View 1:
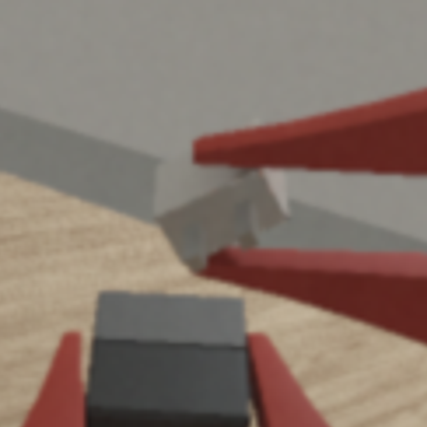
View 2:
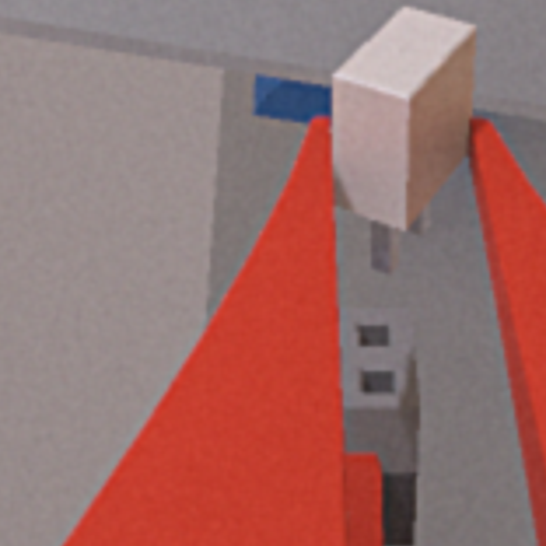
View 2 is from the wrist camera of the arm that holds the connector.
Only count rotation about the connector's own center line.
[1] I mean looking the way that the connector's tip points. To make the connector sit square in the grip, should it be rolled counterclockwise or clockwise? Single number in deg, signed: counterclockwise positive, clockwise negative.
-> 30
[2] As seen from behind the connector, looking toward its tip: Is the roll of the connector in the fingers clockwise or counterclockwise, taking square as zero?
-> Clockwise
